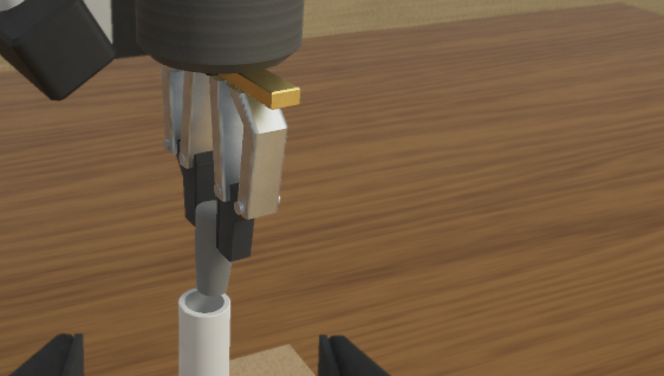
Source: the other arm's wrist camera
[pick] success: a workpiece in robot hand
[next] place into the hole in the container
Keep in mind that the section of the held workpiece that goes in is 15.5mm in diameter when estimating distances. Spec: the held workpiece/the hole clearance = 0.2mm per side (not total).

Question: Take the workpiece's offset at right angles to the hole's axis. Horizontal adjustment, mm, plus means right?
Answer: -2.8 mm
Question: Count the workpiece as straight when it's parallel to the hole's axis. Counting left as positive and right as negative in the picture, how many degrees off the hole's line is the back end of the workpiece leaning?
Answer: -3°
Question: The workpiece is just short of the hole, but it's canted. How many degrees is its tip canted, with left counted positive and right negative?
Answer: +3°
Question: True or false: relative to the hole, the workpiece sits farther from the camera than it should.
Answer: True
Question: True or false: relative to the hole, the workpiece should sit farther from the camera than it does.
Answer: False
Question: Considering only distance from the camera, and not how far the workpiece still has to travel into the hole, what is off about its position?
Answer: It is too far from the camera
